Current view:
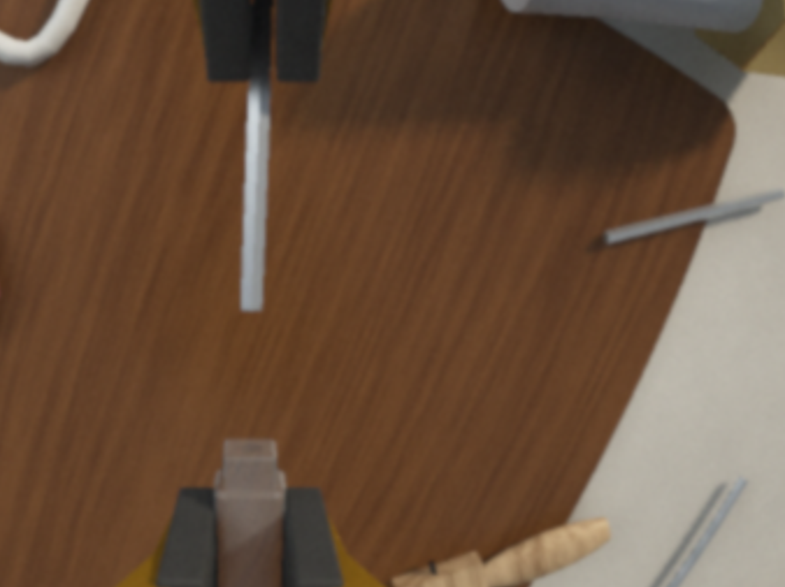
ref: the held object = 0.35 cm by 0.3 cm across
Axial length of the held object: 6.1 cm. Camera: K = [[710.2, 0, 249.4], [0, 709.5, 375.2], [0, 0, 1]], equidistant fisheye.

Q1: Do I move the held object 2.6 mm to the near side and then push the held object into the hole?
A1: No. Tilt the held object's tail end 2 degrees left, pivoting on its tip. Then make that move, and slide it straight in.
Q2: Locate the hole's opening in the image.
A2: [249, 447]
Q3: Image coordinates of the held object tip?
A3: [251, 309]
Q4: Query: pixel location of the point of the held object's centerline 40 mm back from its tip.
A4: [261, 38]
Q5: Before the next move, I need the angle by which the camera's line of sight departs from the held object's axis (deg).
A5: 81 degrees
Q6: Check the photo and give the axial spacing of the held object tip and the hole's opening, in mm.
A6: 20.6 mm
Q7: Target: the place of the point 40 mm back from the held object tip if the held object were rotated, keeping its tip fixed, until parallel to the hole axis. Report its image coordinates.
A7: [251, 38]
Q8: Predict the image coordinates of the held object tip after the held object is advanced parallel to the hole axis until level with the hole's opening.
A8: [251, 441]
